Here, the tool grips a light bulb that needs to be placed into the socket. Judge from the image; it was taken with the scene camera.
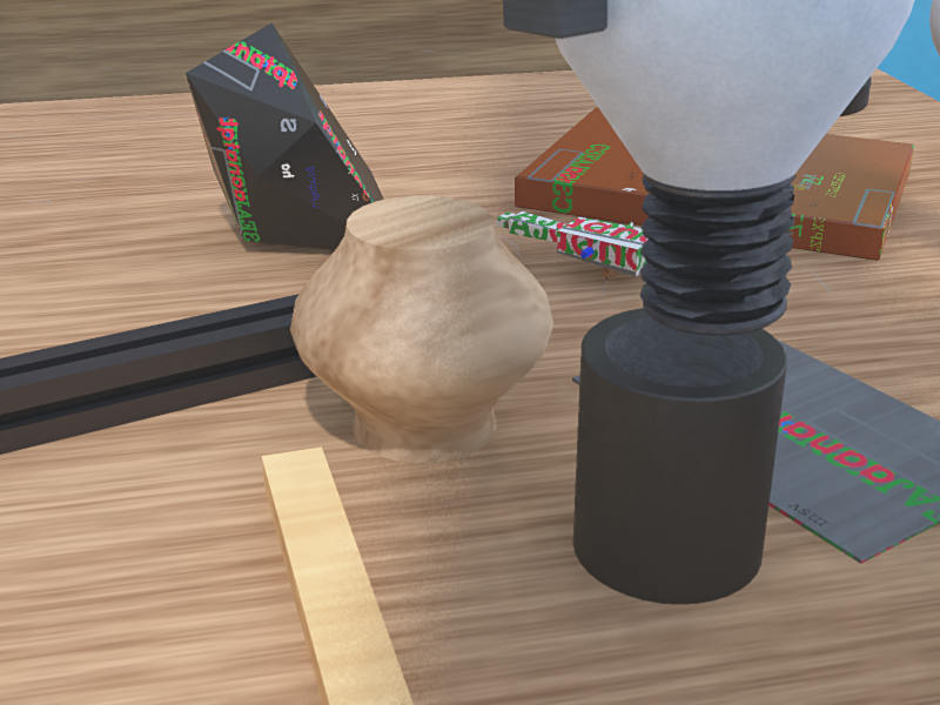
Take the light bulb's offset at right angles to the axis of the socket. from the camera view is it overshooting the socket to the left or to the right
to the right

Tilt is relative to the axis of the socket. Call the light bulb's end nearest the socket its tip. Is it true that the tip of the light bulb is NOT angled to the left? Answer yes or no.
yes

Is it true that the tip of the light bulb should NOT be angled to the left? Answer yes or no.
no

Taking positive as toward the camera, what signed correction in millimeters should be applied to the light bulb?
+6 mm

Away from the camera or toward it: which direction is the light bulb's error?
Away from the camera.
